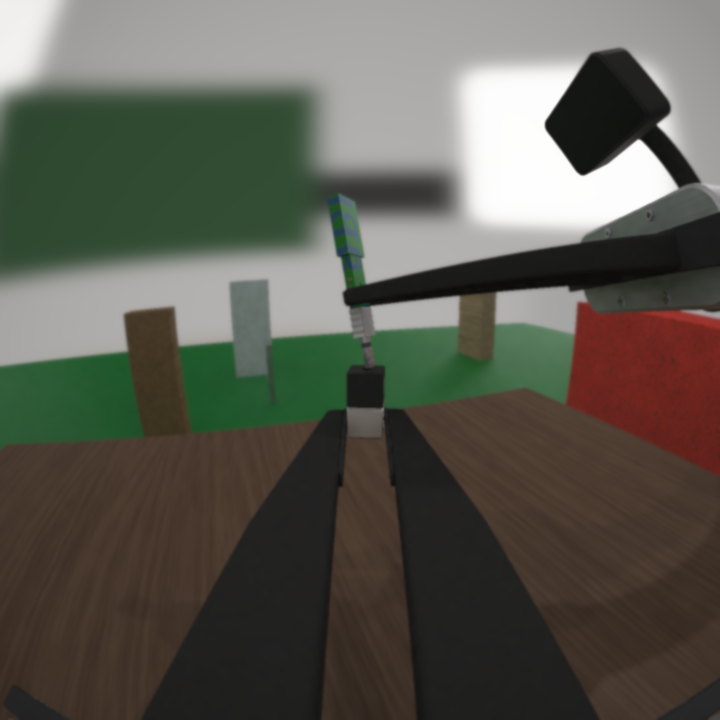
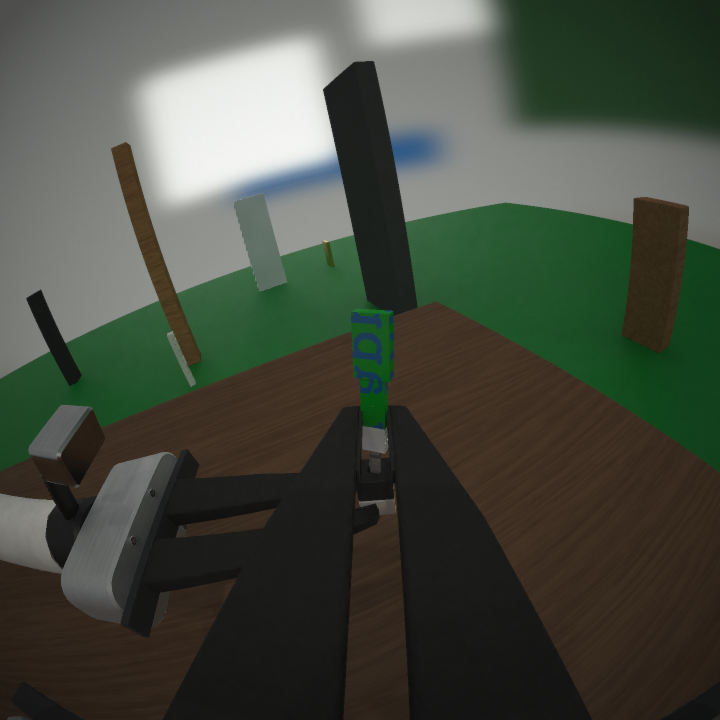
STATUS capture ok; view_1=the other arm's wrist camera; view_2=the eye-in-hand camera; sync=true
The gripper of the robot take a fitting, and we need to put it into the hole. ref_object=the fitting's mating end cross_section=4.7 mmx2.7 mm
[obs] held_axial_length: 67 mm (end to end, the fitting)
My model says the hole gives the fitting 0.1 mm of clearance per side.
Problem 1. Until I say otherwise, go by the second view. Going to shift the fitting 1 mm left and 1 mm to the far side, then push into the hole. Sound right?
No. Swing the fitting's rear end 6° left and 9° to the near side, pivoting on its tip. Twist it 21° counterclockwise, as seen from its rear end. Then make that move, and push it straight in.

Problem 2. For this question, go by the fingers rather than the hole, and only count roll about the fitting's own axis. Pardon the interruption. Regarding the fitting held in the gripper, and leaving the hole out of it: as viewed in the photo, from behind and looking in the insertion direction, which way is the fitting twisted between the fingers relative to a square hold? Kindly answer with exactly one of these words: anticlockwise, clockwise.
clockwise

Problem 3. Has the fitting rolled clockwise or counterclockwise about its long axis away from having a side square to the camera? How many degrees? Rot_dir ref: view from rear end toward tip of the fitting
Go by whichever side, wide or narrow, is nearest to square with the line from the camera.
Can't tell exactly from this view: probably between 46° clockwise and 17° clockwise. I'd look again from closer, or from another side.

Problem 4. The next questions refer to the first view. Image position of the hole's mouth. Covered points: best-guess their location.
[366, 368]

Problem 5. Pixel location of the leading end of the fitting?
[370, 367]

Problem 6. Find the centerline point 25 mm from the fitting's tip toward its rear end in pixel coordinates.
[359, 301]

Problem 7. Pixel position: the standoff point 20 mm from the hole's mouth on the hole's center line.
[366, 315]

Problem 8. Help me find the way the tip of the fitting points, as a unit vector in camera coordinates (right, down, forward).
[0.17, 0.98, 0.07]

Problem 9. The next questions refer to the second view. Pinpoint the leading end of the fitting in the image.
[375, 471]

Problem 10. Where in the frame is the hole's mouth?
[373, 469]

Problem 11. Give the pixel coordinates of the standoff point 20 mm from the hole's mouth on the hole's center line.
[367, 435]

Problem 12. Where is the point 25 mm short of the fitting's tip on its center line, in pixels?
[374, 419]

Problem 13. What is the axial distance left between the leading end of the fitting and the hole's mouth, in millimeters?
0

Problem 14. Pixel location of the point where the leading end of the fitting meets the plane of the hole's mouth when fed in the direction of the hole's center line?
[375, 471]

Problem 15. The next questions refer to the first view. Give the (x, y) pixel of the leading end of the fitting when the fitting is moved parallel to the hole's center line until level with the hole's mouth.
[370, 368]
